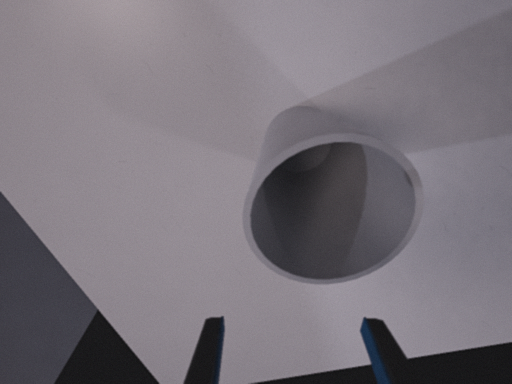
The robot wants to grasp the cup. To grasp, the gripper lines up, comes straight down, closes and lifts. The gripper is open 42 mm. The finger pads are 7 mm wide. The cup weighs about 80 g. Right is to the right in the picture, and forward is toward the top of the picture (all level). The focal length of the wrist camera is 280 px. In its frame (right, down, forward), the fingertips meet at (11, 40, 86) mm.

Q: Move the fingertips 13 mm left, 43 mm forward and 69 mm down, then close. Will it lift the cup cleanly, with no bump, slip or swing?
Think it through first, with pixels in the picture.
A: Open fingertips: (207, 123) and (300, 123)
Their height above the table: 90 mm
Way in: a finger hits the cup at (309, 139).
Answer: No
